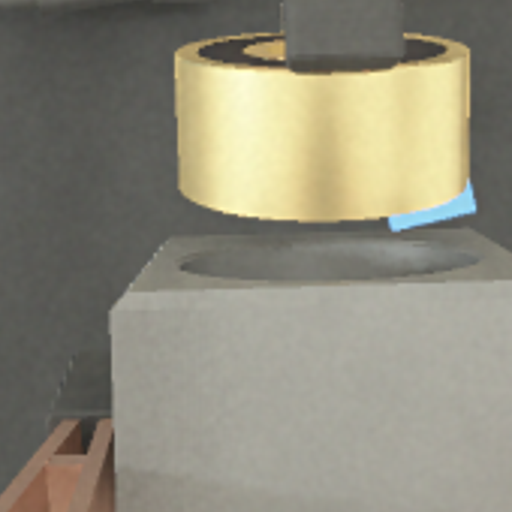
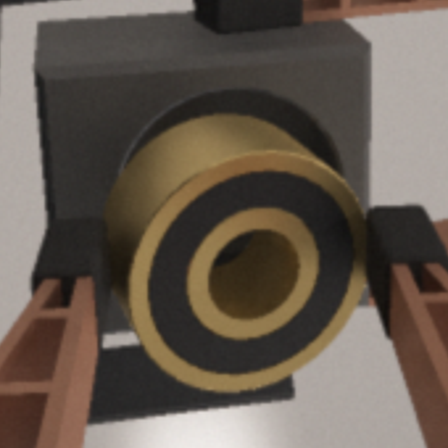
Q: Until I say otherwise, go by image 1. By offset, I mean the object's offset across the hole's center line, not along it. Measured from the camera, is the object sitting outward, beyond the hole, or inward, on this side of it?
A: Outward

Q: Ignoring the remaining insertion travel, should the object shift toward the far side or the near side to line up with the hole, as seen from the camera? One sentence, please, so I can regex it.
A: It should shift toward the near side.

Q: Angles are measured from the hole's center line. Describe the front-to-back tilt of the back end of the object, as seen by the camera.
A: Leaning toward the camera

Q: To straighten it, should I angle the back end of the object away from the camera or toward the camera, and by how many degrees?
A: Away from the camera, 11 degrees
